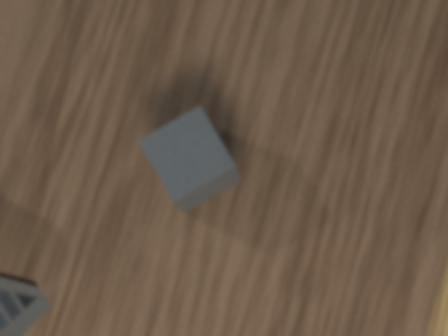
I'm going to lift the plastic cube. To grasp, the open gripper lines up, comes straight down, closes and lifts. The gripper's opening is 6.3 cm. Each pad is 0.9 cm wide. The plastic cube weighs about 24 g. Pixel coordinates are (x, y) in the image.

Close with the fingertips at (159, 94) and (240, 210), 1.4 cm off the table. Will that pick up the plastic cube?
Yes.
